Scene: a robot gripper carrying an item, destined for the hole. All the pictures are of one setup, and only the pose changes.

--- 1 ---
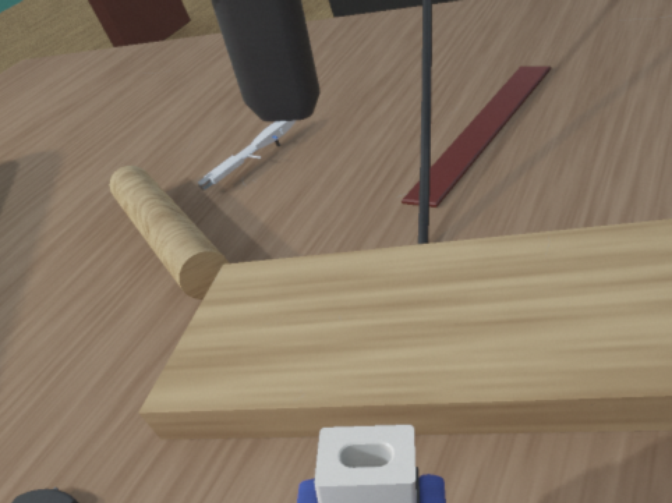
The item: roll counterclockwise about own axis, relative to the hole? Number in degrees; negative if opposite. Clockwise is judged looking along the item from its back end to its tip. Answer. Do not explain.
-1.7
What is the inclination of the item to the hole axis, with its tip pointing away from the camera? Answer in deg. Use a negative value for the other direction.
12.8
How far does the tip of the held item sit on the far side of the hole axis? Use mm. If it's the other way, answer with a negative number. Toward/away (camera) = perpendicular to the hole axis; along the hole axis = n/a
-0.8
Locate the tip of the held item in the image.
(286, 112)

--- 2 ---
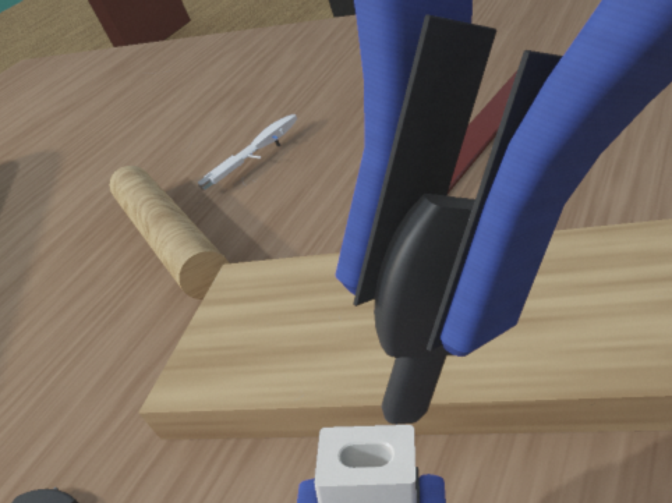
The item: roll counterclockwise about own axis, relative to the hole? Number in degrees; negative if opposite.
22.3
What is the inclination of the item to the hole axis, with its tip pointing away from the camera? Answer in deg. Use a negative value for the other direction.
-9.5
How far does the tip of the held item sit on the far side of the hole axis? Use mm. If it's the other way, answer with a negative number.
0.2
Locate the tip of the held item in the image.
(401, 417)

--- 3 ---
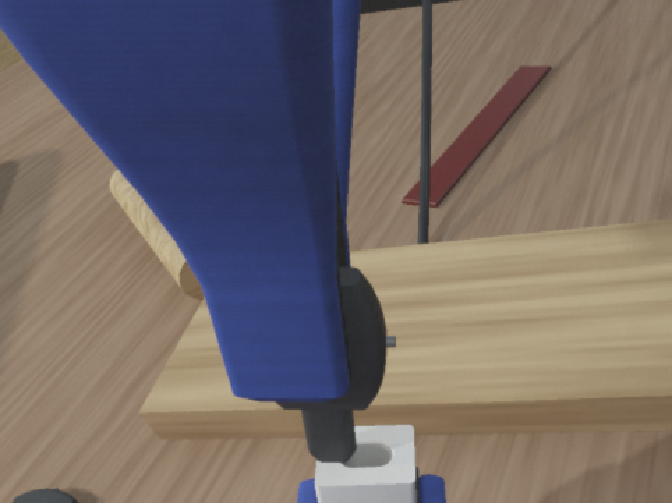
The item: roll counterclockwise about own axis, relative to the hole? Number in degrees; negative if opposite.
-2.8
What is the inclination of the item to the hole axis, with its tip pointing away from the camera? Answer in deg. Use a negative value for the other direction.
-0.2
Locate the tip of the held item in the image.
(333, 455)

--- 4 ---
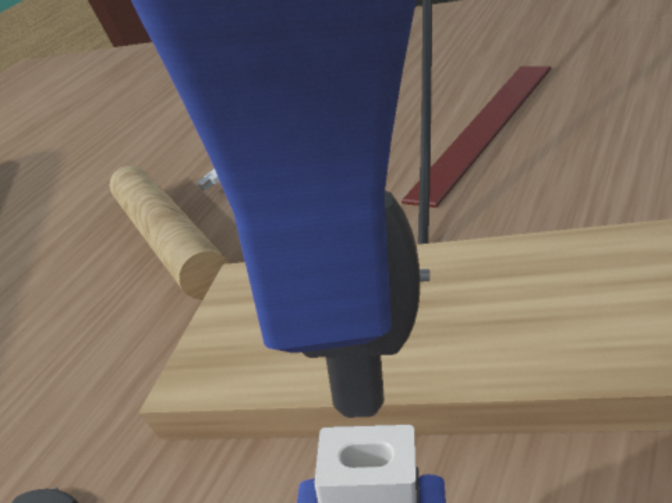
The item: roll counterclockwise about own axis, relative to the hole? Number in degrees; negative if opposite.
0.0
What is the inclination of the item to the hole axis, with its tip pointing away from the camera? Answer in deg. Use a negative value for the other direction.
0.1
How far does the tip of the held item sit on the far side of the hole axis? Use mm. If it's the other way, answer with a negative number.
-0.2
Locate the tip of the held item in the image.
(359, 410)

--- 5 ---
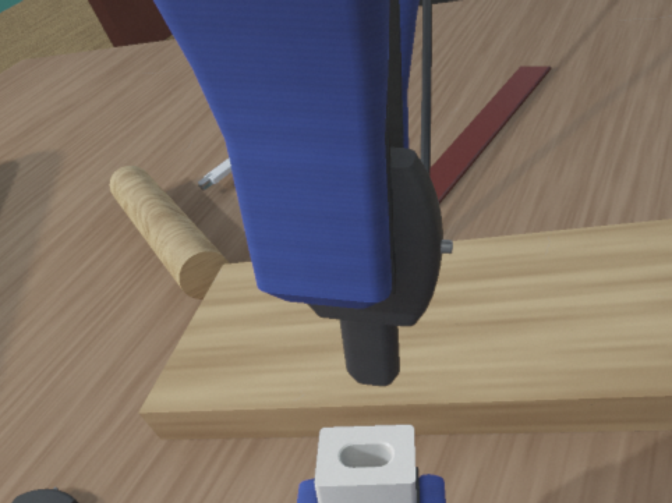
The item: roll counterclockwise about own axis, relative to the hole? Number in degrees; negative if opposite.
-11.4
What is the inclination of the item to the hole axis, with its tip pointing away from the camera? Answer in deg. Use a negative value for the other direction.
3.9
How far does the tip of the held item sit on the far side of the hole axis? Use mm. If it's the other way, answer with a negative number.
-0.6
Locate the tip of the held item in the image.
(374, 377)

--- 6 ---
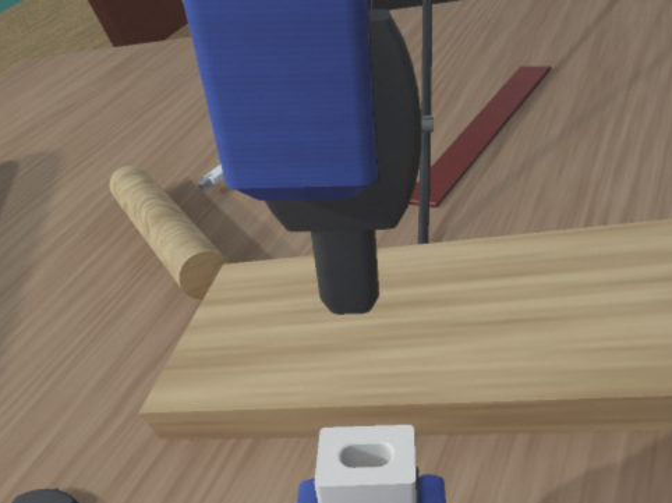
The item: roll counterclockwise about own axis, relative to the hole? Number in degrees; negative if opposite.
0.0
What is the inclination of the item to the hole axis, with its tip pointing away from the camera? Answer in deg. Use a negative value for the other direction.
0.0
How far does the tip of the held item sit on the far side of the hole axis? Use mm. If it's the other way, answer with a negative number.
0.0
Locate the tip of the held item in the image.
(350, 307)

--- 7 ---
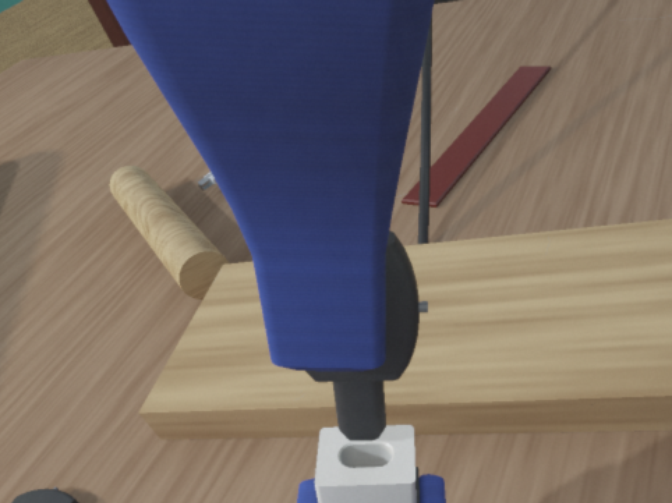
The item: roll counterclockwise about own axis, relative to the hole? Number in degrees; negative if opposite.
-1.3
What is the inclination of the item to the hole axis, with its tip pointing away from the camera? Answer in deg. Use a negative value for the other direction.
-4.8
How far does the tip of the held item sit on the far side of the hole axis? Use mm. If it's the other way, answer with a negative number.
2.0
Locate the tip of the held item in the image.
(363, 434)
